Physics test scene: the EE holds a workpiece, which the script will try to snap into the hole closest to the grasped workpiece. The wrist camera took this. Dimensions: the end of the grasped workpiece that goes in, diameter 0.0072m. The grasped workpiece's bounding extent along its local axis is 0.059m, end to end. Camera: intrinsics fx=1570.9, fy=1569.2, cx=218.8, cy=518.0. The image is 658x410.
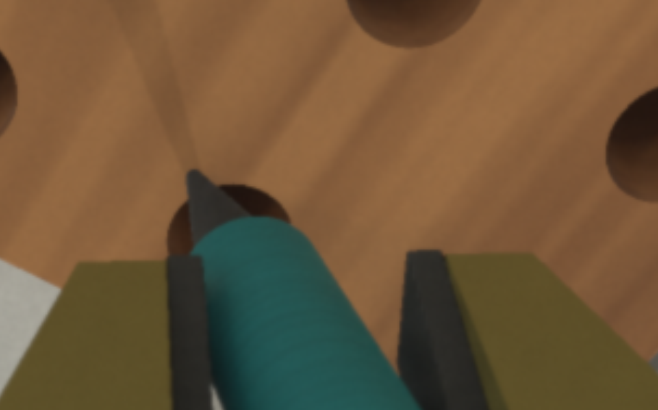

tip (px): [194, 177]
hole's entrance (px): [230, 241]
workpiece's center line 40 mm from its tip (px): [307, 392]
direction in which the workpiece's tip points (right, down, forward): [-0.19, -0.51, 0.84]
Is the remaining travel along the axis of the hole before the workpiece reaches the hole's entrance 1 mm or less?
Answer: yes
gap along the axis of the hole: 0.3 mm
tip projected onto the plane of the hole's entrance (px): [193, 175]
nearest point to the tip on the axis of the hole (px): [230, 243]
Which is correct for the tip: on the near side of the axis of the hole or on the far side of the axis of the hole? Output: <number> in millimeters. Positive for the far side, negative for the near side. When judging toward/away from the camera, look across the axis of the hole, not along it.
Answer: -6.4
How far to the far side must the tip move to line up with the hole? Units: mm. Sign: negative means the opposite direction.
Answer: 6.4
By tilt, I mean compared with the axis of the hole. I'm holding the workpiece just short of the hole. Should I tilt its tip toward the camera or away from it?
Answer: Toward the camera.
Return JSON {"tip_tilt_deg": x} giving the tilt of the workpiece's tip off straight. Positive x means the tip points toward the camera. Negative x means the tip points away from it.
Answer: {"tip_tilt_deg": -8}
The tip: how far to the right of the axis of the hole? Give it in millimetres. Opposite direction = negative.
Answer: -2.6
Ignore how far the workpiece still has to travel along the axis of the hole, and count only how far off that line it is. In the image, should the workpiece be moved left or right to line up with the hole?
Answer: Right
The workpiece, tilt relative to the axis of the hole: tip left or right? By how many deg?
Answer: left, 9°
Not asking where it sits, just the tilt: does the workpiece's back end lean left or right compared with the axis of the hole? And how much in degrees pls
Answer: right, 9°
